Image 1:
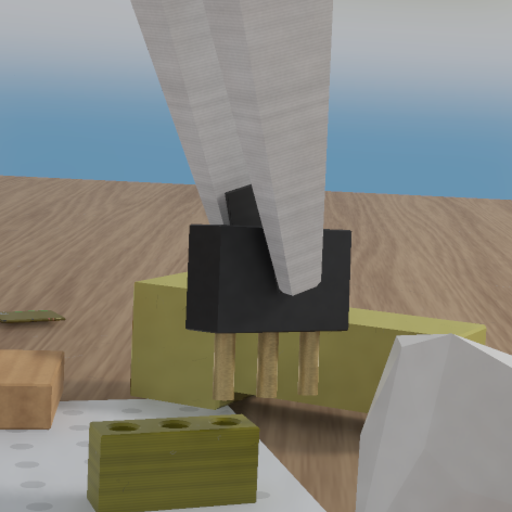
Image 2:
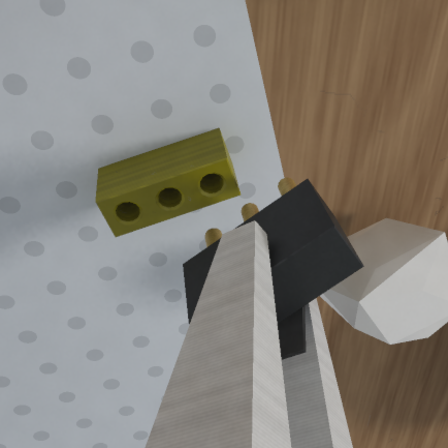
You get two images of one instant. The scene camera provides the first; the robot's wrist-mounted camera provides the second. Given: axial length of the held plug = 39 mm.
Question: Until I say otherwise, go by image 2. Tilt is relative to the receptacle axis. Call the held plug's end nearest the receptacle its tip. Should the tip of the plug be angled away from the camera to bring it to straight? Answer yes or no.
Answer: no
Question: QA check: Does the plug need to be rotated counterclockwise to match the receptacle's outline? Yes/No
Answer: No
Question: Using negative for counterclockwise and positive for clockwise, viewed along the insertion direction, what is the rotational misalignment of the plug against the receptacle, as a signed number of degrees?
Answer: -17°
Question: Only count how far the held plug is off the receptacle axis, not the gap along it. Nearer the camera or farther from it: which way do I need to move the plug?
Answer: Nearer the camera.
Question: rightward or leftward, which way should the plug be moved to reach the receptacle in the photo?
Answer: leftward
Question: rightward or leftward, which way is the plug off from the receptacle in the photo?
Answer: rightward
